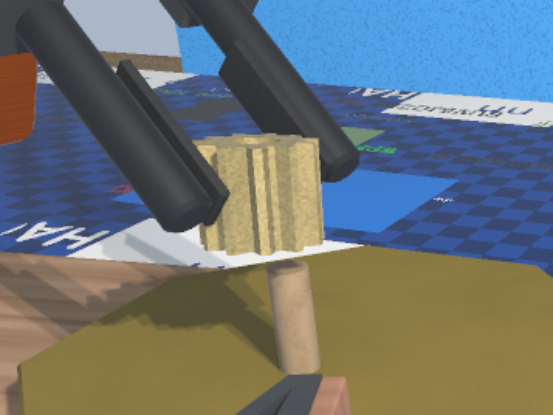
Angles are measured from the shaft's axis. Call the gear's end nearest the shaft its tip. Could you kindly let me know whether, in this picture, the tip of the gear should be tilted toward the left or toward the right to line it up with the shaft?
The tip should be tilted toward the right.
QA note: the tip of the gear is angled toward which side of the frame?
Left
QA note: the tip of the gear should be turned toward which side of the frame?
Right
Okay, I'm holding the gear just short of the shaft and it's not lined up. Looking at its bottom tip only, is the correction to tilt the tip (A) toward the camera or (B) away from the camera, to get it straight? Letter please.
B
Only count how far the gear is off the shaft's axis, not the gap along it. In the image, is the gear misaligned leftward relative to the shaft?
Yes
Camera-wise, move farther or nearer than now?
Farther
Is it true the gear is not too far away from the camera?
Yes
